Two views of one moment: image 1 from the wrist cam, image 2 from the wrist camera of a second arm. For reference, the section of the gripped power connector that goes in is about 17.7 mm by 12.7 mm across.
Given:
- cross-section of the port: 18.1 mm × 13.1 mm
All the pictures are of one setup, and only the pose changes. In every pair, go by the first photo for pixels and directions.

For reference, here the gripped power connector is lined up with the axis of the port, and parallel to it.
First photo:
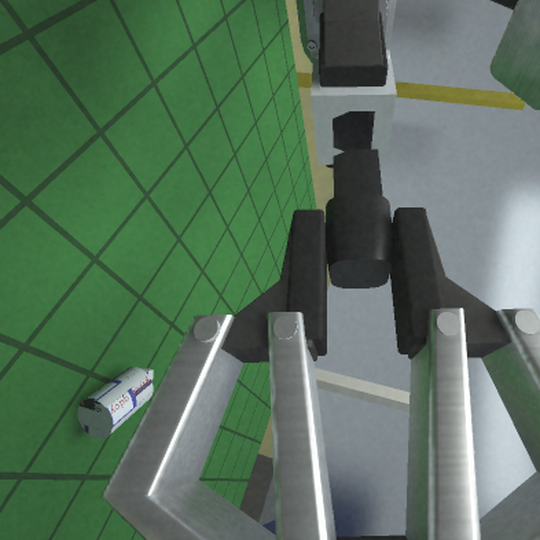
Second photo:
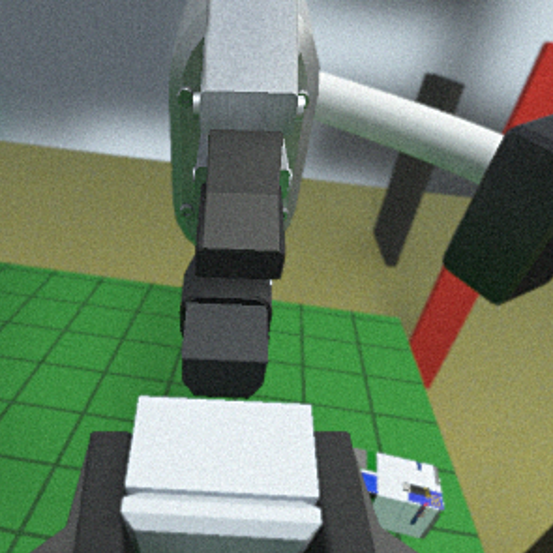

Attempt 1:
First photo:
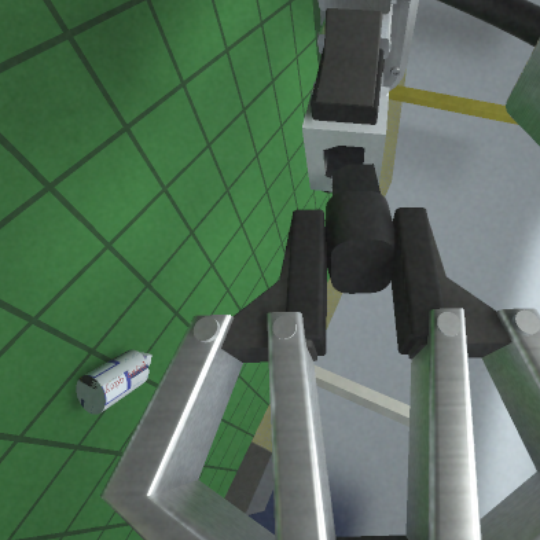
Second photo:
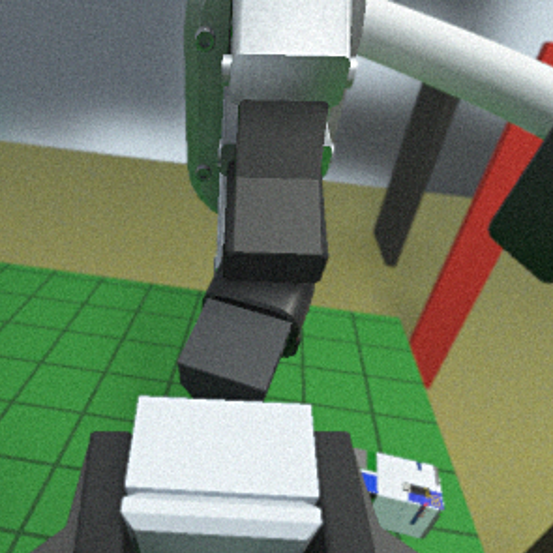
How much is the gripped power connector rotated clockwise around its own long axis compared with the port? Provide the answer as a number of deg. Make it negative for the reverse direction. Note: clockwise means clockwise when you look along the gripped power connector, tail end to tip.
0.0
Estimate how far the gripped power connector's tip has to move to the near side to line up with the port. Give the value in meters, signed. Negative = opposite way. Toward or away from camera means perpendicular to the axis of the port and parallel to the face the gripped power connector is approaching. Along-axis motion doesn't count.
0.0004
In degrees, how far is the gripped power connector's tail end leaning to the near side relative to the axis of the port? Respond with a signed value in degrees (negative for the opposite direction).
19.2
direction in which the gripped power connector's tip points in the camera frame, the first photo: [-0.05, -0.64, 0.77]
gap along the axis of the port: 0.0086 m

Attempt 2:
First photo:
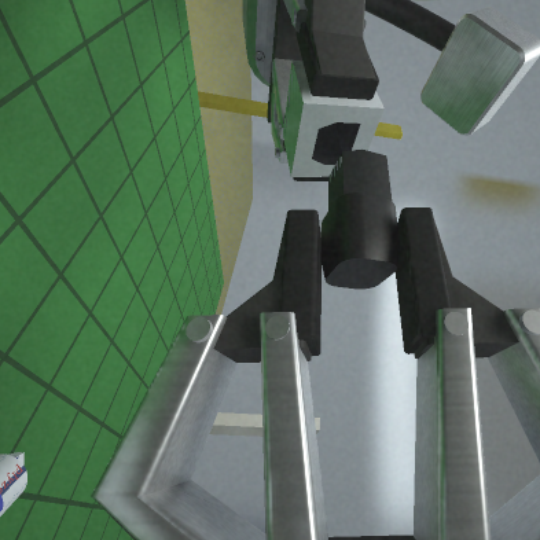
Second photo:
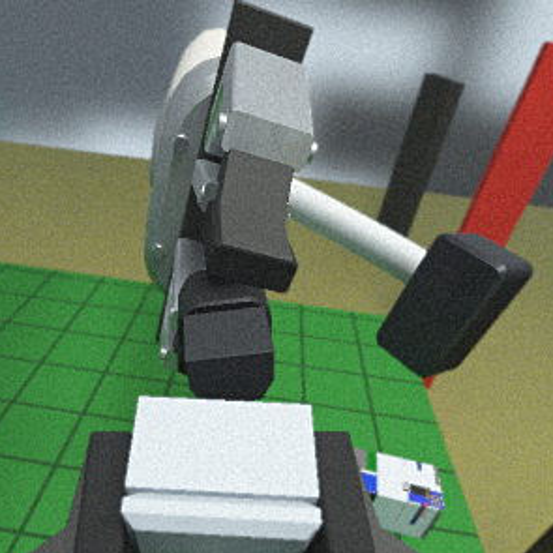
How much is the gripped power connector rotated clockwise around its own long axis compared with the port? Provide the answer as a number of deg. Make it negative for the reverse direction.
6.9
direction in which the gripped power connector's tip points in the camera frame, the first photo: [-0.02, -0.85, 0.53]
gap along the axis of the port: 0.0123 m

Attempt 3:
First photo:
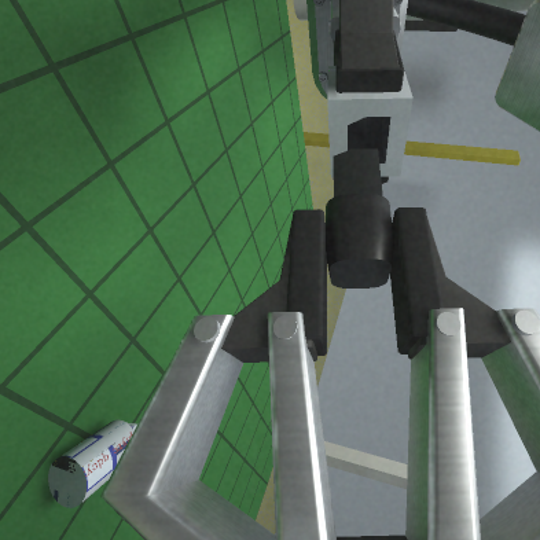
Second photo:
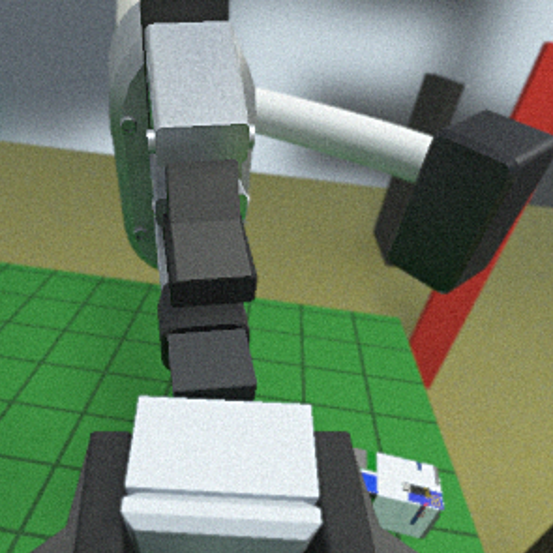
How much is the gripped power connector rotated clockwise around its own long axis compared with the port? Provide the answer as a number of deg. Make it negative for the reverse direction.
0.0
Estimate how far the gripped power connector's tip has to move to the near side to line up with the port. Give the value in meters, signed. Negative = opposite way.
0.0010
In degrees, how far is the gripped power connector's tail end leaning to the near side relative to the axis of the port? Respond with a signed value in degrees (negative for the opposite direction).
-9.4
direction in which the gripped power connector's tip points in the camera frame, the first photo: [-0.02, -0.85, 0.53]
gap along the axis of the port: 0.0116 m
